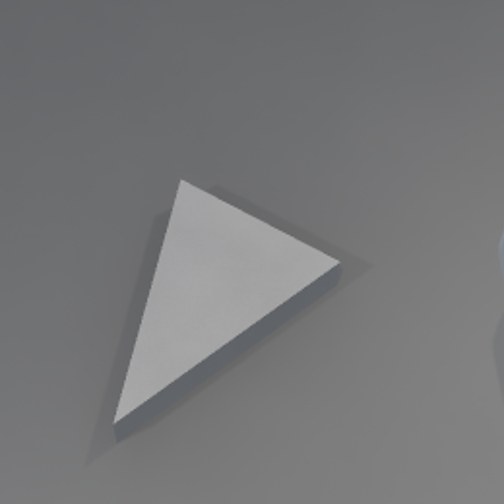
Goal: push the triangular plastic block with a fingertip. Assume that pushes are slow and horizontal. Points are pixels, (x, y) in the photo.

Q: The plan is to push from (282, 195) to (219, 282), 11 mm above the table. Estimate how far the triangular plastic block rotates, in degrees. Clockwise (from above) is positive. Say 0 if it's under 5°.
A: 0
